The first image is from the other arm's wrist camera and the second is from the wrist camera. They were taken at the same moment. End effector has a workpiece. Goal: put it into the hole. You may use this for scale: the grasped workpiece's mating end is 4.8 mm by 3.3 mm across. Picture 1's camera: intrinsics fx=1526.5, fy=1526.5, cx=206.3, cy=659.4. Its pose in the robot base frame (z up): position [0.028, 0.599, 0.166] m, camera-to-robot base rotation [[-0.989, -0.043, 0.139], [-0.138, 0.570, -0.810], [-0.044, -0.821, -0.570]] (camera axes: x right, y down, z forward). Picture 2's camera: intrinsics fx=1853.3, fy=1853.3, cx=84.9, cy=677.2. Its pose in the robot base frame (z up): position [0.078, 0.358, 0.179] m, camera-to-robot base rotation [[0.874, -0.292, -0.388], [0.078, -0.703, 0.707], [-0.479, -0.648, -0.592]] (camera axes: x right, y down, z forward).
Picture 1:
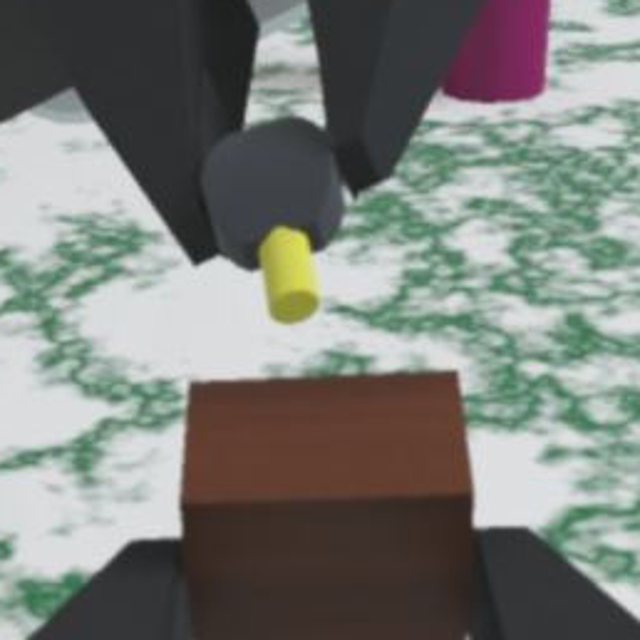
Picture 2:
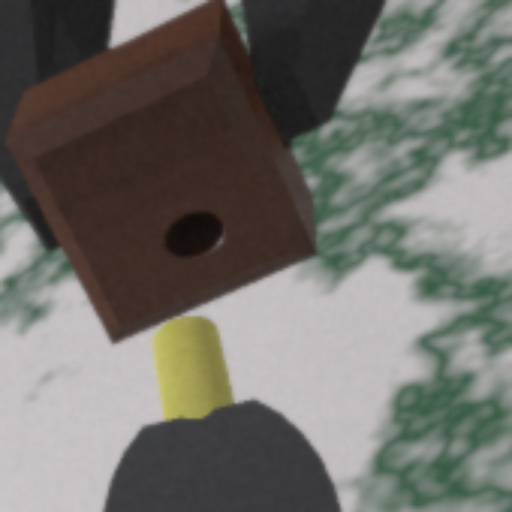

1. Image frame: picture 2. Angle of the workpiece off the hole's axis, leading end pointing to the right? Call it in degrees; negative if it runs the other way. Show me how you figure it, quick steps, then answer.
Leading end at x=184, y=336
20 mm back along its center line: x=213, y=483
If it were straight, that would be at x=173, y=465
The difference has a component of 41.3 px to the right
At about 16.03 px/mm, that's 41.3 / 16.03 = 2.6 mm
Its tail end leans asin(2.6 / 20) = 7° that way, so its leading end points to the left
=> -7
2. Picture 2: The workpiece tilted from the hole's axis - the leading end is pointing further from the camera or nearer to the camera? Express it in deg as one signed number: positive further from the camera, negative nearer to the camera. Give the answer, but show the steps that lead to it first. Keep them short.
Leading end at x=184, y=336
20 mm back along its center line: x=213, y=483
If it were straight, that would be at x=173, y=465
The difference has a component of 17.1 px further from the camera
At about 14.32 px/mm, that's 17.1 / 14.32 = 1.2 mm
Its tail end leans asin(1.2 / 20) = 3° that way, so its leading end points nearer to the camera
=> -3
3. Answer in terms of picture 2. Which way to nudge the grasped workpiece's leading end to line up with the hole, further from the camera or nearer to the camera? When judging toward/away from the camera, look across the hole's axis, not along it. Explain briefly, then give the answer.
Picture 2: leading end at x=184, y=336, hole at x=194, y=235
Picture 1: leading end at x=294, y=307, hole at x=309, y=505
Let g be the gap along the axis, d the offset away from picture 2's camera, and s the offset to the right in picture 2
s ≈ 0.0 mm
In picture 2 it looks 7.0 mm out along the axis: 0.35 g + 0.94 d = 7.0
In picture 1 it looks 17.8 mm out along the axis: 0.63 g - 0.67 d - 0.4 s = 17.8
Solving: g = 25.9 mm, d = -2.2 mm
=> further
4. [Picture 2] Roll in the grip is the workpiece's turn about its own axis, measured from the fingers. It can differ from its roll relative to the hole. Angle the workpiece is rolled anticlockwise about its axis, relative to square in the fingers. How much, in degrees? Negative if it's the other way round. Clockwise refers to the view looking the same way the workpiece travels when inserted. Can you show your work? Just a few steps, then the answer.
Across its leading end, its midline runs from x=152, y=345 to x=217, y=328
Square in the fingers, that would run from x=151, y=339 to x=218, y=333
So it's rolled about 10° anticlockwise
=> 10
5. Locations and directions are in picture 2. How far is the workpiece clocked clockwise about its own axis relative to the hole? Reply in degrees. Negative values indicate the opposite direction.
13
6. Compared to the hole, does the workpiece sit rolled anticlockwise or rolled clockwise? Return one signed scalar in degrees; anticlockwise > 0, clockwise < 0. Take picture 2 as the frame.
-13
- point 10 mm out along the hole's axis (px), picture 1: x=308, y=429
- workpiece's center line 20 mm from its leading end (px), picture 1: x=278, y=222
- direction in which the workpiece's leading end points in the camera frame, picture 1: [0.04, 0.61, -0.79]
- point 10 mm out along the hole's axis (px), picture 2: x=190, y=280
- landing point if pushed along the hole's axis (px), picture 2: x=195, y=211
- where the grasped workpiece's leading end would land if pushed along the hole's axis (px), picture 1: x=295, y=487
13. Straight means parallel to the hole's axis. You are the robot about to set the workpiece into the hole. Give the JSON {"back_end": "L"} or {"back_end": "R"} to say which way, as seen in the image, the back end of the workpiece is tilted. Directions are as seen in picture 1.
{"back_end": "L"}
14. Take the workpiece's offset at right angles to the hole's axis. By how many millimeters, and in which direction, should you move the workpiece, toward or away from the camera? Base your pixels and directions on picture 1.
1.8 mm away from the camera
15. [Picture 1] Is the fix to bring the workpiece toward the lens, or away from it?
Away from the lens, 1.8 mm.
